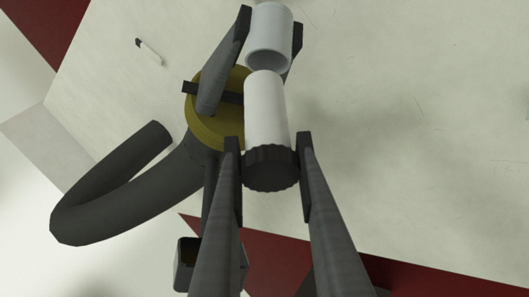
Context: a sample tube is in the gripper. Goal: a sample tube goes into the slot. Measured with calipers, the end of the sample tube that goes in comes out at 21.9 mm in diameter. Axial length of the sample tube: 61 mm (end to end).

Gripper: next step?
Tilt the sample tube's back end 7° to the left and 17° away from the viewer, pivoting on its tip. Shift the sample tube 0.12 cm to the right and 0.25 cm toward the viewer. Then guide it straight in.
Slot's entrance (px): [267, 62]
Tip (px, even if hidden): [263, 84]
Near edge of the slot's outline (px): [269, 49]
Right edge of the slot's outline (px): [288, 65]
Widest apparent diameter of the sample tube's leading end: 35 px
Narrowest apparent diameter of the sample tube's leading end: 27 px
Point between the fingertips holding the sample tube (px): [267, 145]
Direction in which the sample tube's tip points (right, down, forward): [-0.05, -0.80, 0.60]
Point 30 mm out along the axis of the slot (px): [263, 110]
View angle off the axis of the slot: 55°
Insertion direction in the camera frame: [0.08, -0.93, 0.35]
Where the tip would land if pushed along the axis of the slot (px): [265, 65]
